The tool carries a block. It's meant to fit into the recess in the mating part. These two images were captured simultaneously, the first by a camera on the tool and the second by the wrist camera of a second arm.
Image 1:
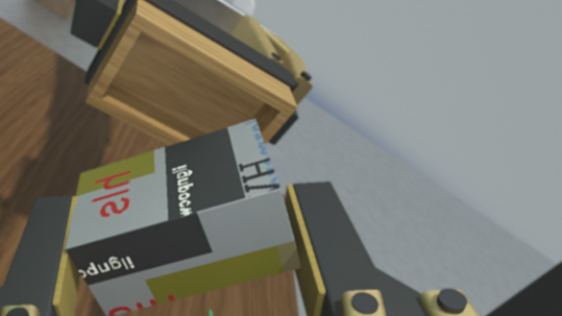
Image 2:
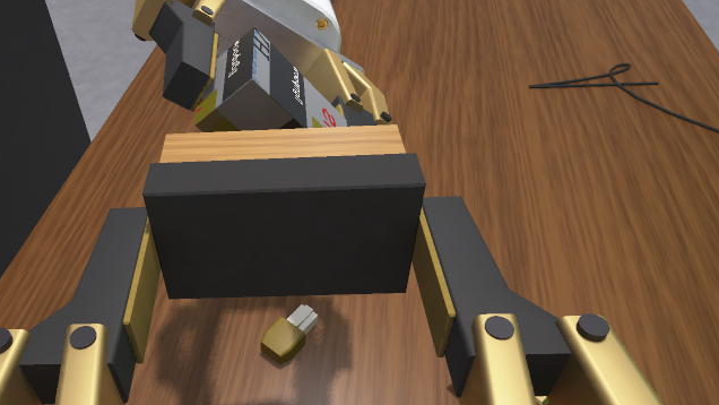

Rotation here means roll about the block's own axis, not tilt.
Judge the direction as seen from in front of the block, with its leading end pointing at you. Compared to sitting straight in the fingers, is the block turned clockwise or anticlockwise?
clockwise

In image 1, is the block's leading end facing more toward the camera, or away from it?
away
